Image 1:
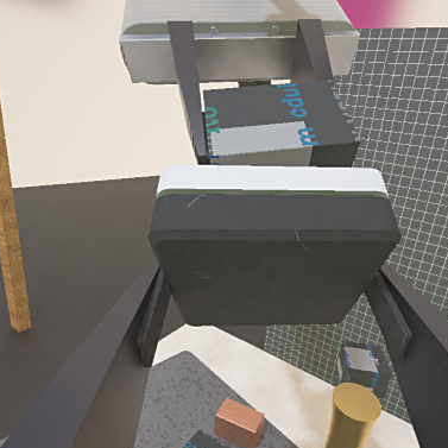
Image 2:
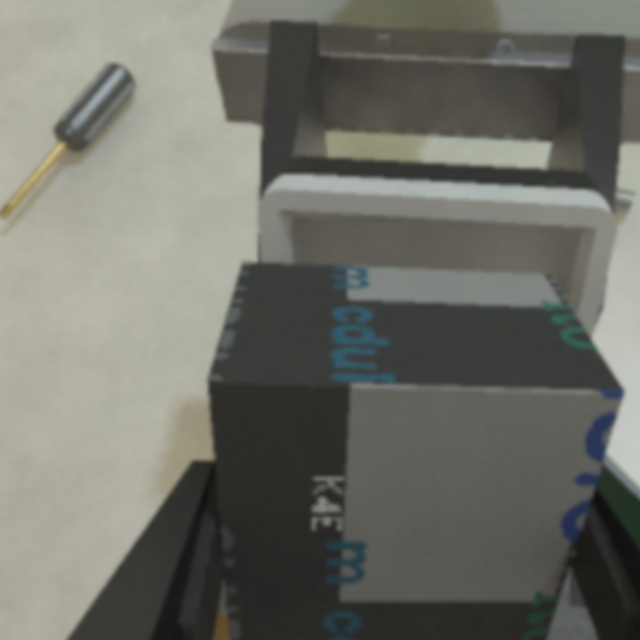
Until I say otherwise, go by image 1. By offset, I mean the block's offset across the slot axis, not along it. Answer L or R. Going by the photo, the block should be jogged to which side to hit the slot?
L
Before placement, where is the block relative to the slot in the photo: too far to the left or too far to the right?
It's too far to the right.
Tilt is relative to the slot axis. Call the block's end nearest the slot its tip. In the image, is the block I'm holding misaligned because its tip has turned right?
Yes
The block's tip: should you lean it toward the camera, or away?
toward
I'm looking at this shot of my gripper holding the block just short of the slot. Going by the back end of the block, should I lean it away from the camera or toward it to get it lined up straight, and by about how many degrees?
Away from the camera, 2°
